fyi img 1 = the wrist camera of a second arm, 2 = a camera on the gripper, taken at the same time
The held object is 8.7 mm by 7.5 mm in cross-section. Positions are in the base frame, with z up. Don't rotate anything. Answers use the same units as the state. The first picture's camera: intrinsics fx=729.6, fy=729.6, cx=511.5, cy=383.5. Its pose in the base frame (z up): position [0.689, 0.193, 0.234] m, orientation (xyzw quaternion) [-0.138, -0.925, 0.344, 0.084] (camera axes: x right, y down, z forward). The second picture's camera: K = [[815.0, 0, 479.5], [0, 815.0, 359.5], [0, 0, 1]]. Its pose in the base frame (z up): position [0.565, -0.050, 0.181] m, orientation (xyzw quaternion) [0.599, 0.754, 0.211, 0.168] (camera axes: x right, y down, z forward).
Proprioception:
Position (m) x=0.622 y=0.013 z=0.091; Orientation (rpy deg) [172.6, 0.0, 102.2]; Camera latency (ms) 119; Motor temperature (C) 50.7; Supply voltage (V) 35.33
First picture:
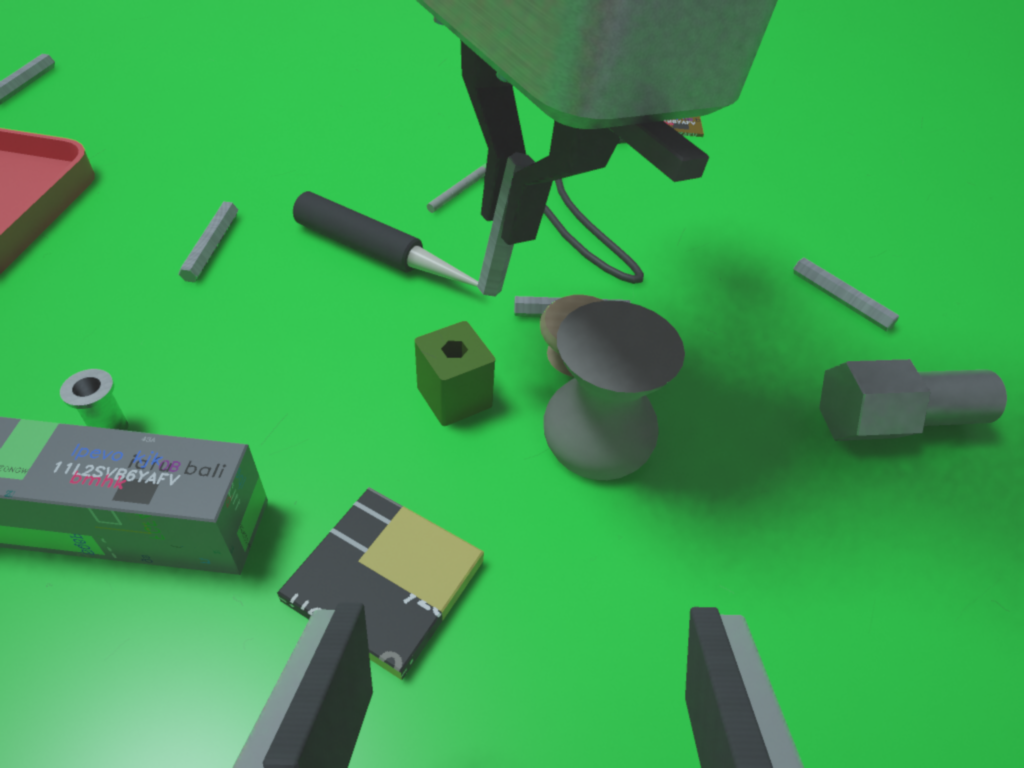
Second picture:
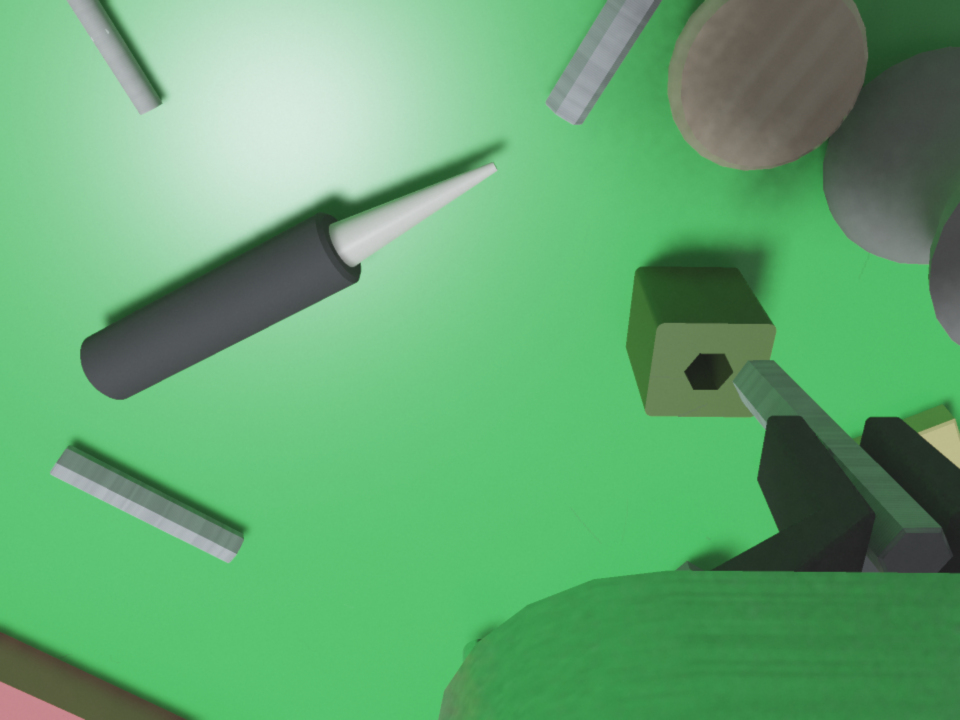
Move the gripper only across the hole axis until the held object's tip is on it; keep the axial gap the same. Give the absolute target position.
x=0.635 y=0.015 z=0.091
